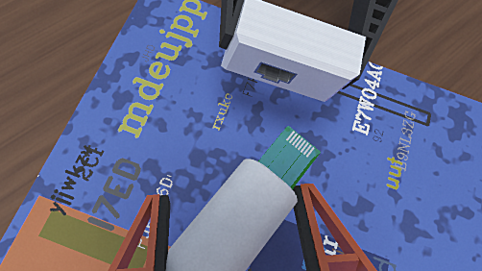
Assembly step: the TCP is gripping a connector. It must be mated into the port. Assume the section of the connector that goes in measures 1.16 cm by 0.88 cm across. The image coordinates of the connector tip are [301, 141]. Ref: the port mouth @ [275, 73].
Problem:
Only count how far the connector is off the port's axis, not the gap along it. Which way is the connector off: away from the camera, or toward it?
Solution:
toward
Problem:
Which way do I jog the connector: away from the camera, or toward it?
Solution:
away
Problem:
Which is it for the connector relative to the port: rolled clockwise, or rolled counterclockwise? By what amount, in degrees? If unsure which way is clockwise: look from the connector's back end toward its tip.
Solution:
Counterclockwise, 4 deg
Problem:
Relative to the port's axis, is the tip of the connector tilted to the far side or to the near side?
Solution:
Far side
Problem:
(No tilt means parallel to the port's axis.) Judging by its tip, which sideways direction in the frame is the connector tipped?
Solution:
Right
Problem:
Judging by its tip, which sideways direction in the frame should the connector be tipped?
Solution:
Left
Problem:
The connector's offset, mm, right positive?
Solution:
12.3 mm
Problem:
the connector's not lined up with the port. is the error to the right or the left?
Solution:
to the right
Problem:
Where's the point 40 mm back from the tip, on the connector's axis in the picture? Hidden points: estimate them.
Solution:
[212, 253]
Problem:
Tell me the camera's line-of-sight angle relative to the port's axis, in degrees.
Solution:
61 deg
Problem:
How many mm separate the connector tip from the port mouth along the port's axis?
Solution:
29.0 mm
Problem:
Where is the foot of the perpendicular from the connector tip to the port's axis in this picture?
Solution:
[257, 150]
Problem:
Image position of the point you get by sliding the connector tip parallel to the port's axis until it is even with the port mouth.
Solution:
[318, 54]
